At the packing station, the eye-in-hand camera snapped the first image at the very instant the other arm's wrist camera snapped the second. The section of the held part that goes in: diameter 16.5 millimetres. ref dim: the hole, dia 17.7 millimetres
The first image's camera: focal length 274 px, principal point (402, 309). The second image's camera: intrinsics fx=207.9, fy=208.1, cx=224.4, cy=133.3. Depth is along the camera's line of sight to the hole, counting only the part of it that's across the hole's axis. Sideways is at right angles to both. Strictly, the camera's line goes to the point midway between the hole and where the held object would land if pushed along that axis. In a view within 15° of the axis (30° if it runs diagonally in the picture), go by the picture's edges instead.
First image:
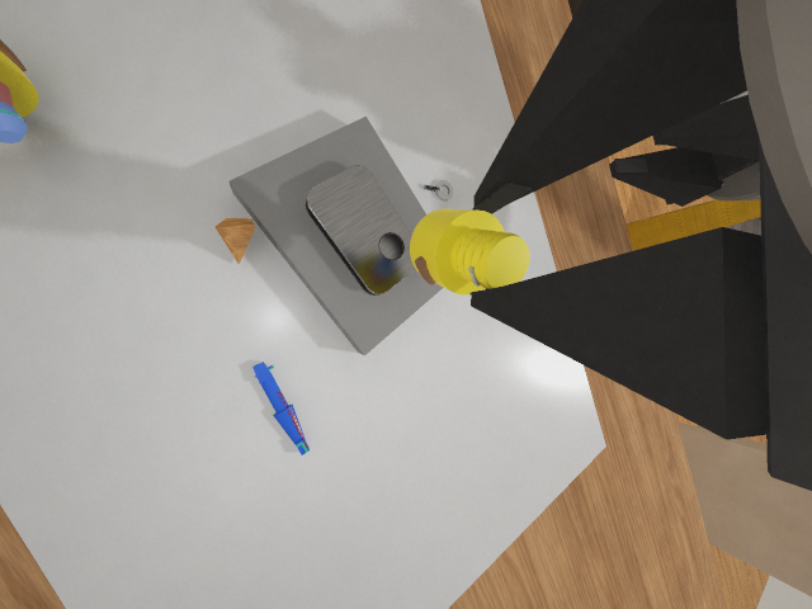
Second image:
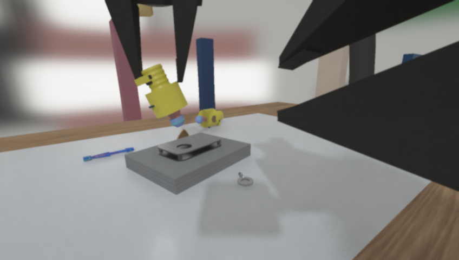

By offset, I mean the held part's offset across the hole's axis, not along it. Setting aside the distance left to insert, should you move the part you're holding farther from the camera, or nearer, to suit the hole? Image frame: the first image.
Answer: Nearer
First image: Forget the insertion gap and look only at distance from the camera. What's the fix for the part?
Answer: Move it toward the camera.
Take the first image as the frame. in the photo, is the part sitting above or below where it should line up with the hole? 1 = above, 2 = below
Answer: 2
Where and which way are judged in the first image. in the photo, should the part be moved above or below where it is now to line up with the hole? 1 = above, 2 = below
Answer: 1
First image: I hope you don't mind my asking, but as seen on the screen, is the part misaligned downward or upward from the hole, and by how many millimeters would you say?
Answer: Downward, 7.9 mm
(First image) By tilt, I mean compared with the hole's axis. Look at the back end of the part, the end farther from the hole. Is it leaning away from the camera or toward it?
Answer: Toward it
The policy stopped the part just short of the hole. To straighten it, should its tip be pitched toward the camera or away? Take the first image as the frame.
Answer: Its tip should be pitched toward the camera.
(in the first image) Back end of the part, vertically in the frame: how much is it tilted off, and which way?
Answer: 18°, down
